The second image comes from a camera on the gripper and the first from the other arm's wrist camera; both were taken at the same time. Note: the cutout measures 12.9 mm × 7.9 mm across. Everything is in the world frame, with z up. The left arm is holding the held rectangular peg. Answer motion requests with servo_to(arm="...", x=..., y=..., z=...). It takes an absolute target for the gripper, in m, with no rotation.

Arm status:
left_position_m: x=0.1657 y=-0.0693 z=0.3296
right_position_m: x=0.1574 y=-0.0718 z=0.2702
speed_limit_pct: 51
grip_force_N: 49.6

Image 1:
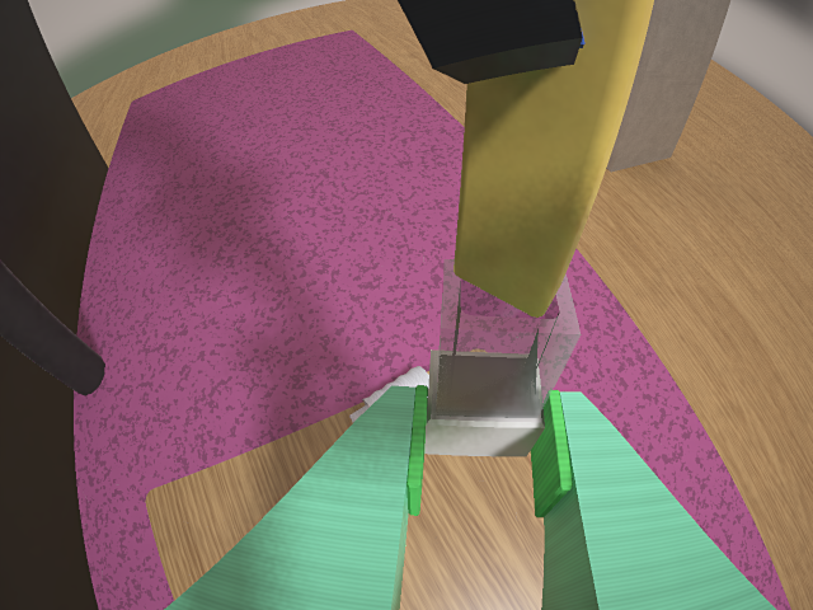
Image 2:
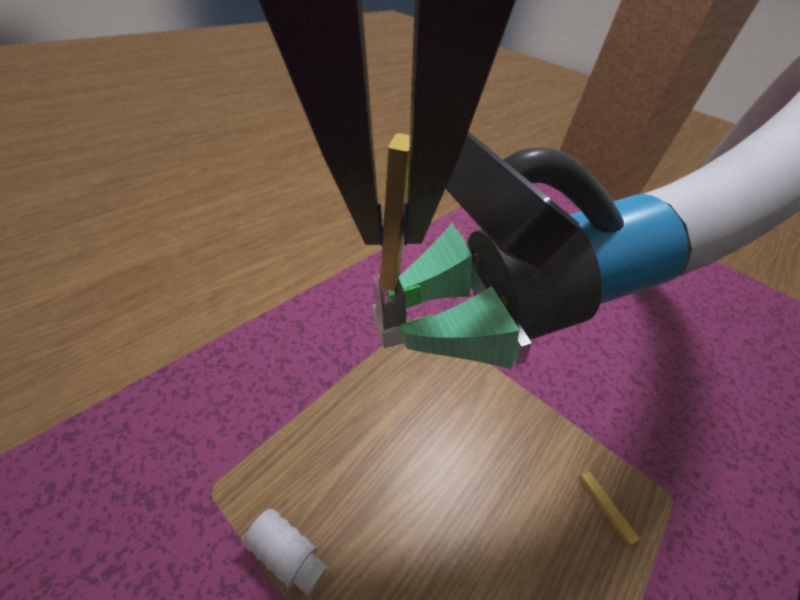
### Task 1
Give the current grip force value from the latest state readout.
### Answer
49.6 N
